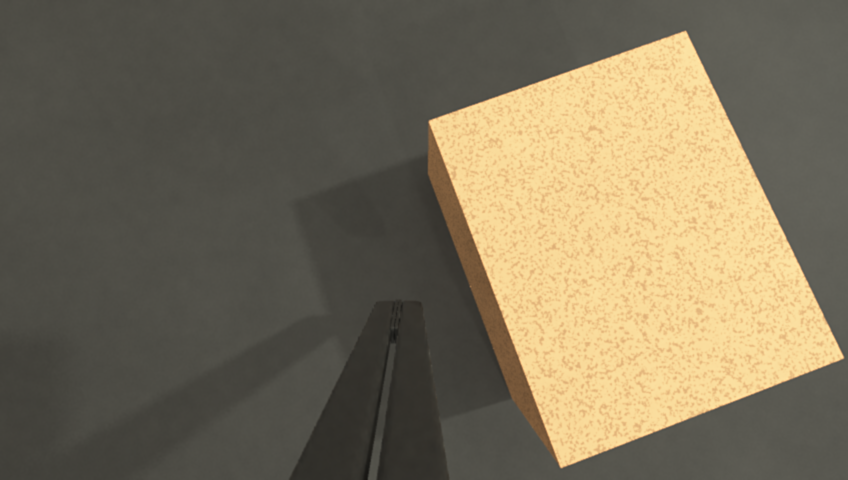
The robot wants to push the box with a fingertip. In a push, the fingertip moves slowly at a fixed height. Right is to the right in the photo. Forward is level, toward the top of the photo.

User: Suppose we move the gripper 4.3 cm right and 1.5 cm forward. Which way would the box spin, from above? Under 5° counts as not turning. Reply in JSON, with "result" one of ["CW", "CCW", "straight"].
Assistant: {"result": "straight"}
